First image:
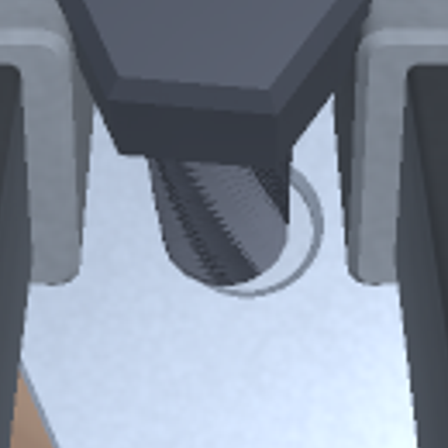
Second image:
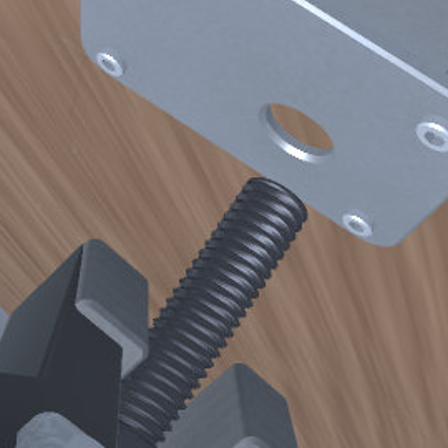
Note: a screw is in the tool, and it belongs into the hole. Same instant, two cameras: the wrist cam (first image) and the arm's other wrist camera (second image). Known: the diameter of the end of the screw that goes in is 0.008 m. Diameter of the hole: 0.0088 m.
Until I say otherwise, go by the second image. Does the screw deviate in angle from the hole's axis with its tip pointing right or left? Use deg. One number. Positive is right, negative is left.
-1.0

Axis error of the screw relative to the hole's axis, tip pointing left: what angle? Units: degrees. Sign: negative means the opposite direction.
1.0

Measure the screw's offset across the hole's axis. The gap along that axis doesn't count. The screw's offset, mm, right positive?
2.4 mm

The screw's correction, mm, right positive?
-2.4 mm

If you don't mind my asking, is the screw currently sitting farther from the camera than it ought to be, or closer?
closer

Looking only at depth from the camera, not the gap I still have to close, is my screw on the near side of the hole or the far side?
It's on the near side.
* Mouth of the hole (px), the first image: [246, 223]
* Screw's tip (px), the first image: [224, 227]
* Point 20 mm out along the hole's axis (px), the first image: [250, 118]
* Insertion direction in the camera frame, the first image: [0.01, 0.51, 0.86]
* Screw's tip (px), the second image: [278, 198]
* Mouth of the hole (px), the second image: [296, 134]
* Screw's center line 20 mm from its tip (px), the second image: [178, 349]
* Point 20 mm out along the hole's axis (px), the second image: [199, 272]
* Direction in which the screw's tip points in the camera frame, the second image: [0.55, -0.79, 0.28]
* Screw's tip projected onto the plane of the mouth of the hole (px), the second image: [319, 138]
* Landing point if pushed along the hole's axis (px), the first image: [224, 265]
